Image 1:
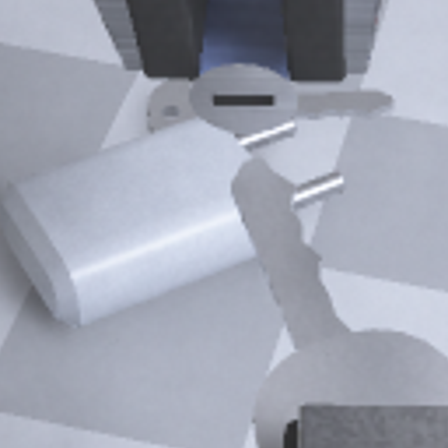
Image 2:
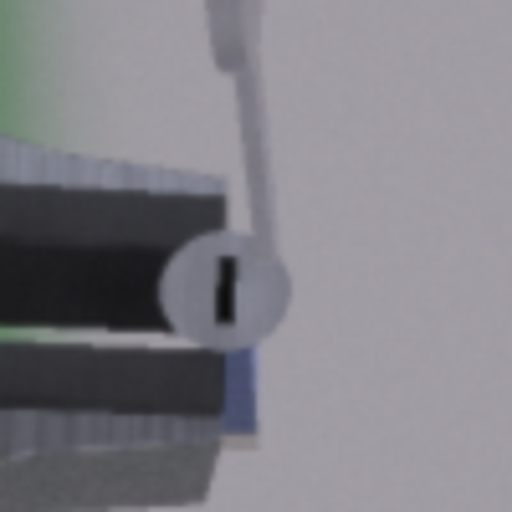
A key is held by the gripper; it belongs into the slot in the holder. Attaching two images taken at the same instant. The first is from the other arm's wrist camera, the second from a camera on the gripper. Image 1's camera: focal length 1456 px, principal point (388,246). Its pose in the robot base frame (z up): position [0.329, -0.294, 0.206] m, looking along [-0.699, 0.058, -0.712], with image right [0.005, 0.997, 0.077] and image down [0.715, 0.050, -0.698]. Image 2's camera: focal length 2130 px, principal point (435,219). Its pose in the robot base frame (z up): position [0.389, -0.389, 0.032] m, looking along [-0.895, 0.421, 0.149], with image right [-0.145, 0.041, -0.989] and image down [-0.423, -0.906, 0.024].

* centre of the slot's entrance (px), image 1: (243,100)
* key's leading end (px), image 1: (252,163)
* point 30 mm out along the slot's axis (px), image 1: (226,307)
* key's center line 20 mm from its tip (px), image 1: (305,286)
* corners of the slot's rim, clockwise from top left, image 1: (211,93), (274,95), (275,105), (213,104)
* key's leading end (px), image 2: (269,255)
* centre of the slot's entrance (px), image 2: (226,290)
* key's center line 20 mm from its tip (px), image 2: (253,106)
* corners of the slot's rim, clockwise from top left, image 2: (217,256), (237,256), (235,325), (215,325)
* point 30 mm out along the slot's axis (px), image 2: (212,163)
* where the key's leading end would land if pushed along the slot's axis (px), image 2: (271,279)
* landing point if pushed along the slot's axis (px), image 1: (255,123)

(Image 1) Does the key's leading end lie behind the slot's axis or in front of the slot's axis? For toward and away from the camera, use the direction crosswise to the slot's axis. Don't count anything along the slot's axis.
behind

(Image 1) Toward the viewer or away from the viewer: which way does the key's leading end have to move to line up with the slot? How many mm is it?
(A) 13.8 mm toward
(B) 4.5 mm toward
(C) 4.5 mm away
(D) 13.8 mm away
B

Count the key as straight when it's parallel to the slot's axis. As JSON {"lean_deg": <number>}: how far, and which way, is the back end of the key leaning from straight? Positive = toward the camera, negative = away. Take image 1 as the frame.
{"lean_deg": 6}

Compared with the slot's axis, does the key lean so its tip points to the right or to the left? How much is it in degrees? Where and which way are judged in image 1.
21° left

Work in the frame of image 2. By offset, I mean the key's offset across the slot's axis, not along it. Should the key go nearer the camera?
Yes

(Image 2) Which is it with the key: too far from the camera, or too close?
Too far from the camera, 0.7 mm.

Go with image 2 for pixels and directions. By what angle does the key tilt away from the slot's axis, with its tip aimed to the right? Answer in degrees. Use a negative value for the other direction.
+1
